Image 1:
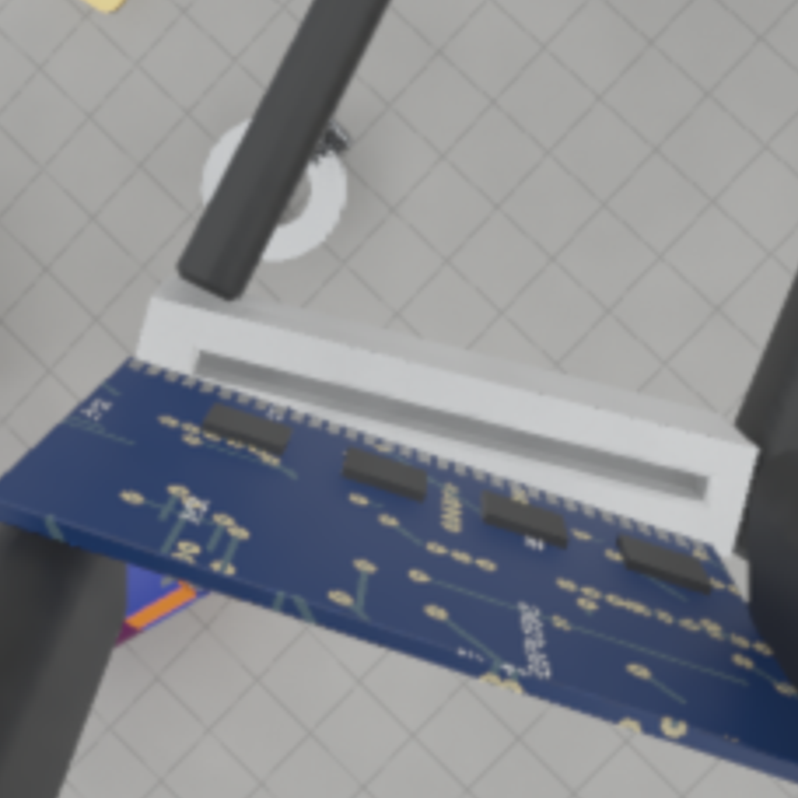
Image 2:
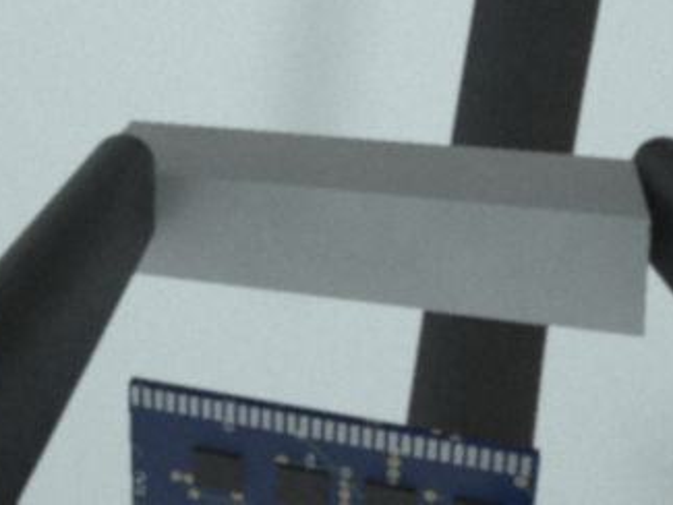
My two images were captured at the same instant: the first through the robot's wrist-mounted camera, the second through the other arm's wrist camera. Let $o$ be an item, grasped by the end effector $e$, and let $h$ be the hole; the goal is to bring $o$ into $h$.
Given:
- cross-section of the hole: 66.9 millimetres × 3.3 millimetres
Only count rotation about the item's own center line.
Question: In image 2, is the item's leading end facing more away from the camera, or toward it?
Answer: toward

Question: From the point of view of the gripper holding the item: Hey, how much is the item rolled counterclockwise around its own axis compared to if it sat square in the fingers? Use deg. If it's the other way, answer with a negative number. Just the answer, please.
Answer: -16.8

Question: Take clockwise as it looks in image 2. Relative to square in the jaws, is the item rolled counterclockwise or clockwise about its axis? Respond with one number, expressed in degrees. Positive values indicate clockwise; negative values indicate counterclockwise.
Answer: -16.8
